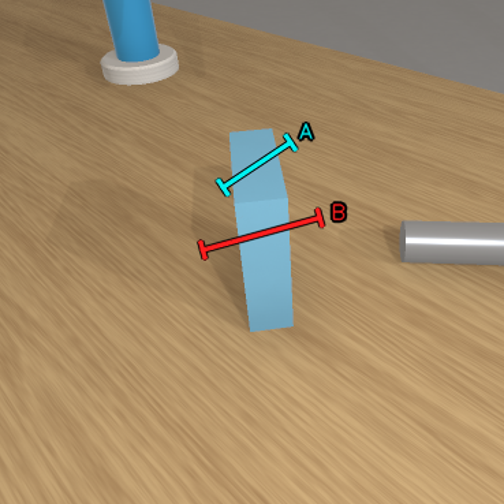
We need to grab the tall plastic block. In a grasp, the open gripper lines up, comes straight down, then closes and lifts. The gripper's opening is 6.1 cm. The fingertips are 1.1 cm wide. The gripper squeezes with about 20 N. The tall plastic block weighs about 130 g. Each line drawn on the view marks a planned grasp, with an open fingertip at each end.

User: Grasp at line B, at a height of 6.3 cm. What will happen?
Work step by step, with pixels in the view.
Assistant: Open fingertips: (202, 250) and (319, 217)
Way in: clear.
The fingers overlap it by 2.5 cm from their tips.
Width at the pads: 2.6 cm
Once gripped, the pads press on it about 5° from head-on.
Weight: about 130 g
Center of mass: (261, 229), 2.7 cm horizontally from the middle of where it's gripped
The pads can hold that.
Answer: It's held firmly, and lifts cleanly.
